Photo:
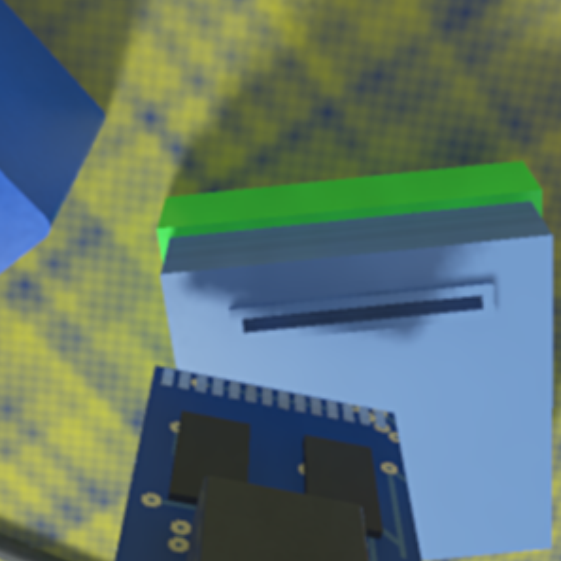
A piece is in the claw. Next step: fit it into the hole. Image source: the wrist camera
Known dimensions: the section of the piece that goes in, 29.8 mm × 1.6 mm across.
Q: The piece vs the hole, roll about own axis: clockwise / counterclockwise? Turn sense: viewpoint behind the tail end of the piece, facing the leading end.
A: clockwise

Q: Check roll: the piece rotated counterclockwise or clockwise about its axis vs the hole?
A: clockwise

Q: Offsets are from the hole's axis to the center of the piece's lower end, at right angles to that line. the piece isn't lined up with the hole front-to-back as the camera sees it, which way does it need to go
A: forward, toward the camera

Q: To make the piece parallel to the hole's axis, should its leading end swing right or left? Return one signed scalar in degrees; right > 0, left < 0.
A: 0
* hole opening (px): (362, 314)
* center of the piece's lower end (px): (274, 393)
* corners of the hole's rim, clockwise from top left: (241, 318), (482, 294), (483, 309), (243, 333)
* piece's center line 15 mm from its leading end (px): (274, 469)
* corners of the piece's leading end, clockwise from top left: (155, 364), (394, 411), (390, 422), (152, 375)
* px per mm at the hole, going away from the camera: 7.0
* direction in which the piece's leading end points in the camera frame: [-0.02, -0.42, 0.91]
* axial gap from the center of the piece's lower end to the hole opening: 7 mm
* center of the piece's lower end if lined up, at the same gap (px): (367, 342)
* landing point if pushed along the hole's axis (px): (274, 363)
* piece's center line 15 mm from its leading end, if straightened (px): (274, 469)
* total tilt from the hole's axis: 0 deg
